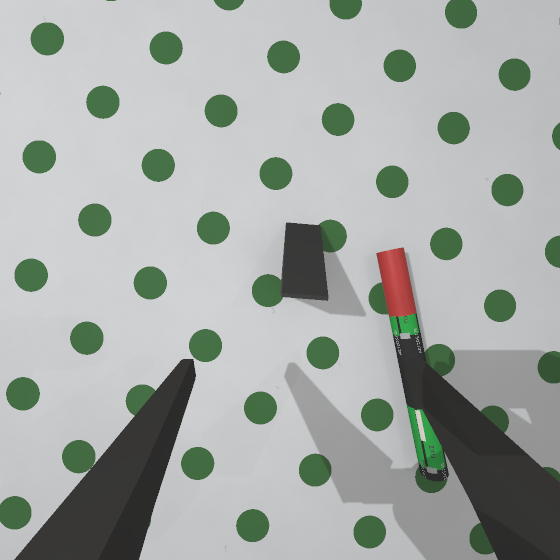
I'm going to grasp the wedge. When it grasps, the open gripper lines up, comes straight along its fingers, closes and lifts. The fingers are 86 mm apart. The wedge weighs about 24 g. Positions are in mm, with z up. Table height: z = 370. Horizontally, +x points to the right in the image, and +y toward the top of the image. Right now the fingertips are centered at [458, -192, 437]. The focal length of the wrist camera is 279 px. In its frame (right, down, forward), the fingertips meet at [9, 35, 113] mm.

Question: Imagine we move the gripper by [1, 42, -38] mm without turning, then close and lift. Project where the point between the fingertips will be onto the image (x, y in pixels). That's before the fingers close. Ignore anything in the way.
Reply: [296, 268]

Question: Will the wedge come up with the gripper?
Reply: Yes
